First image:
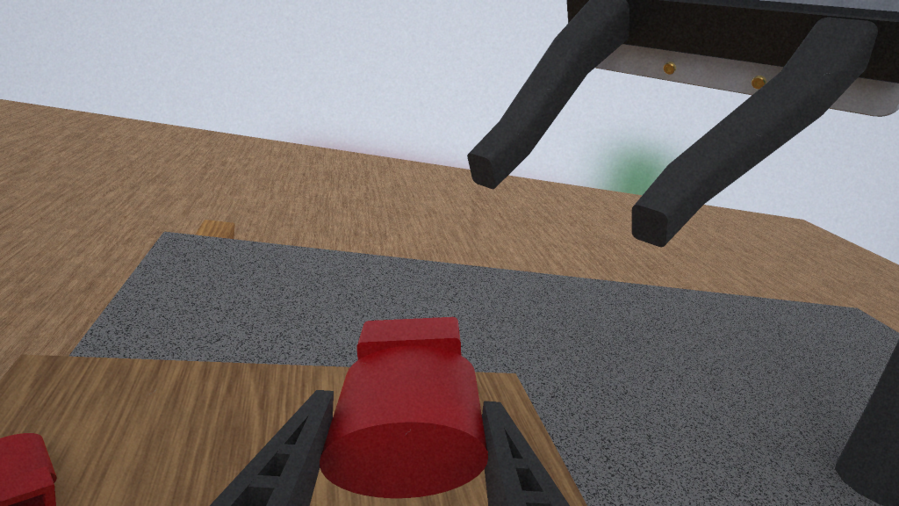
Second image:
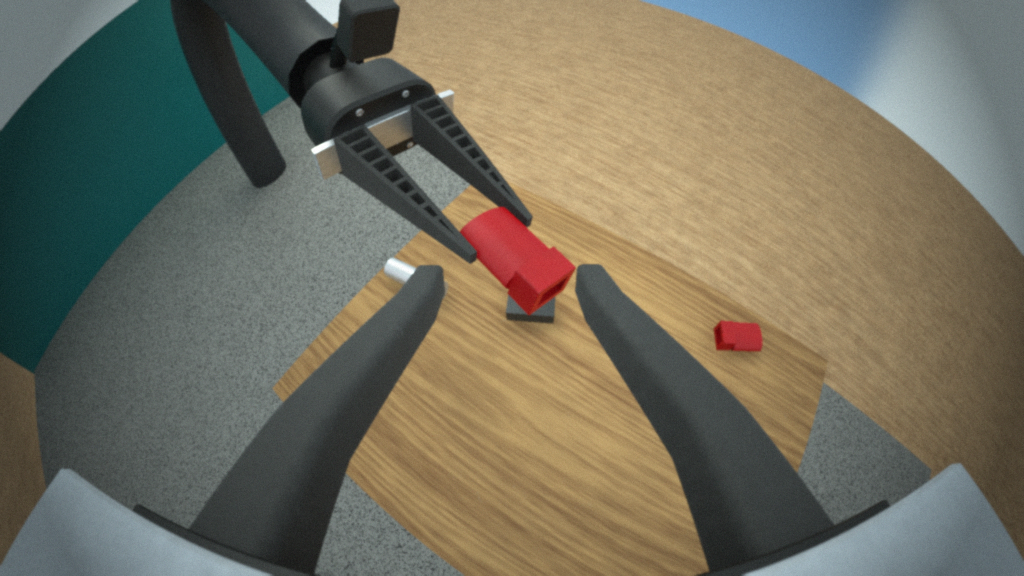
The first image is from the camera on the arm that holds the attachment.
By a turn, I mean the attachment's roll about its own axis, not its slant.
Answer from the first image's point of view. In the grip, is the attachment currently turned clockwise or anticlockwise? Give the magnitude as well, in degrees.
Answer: anticlockwise, 7 degrees
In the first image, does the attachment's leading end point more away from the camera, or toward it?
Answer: away
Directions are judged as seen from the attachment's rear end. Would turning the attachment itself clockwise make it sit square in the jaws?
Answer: yes
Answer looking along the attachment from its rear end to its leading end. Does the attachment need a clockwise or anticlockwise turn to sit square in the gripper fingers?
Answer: clockwise
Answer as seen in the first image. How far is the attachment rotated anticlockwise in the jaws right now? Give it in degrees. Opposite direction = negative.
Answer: 7
